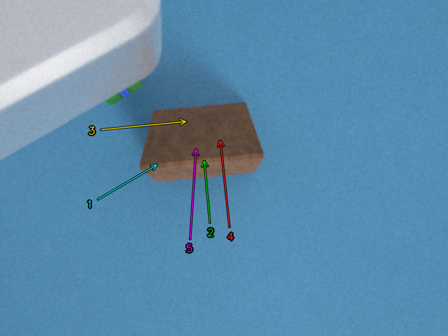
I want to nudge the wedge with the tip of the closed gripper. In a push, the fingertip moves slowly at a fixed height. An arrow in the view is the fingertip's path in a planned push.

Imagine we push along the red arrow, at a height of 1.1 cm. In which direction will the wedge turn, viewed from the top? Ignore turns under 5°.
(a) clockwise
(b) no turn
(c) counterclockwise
c
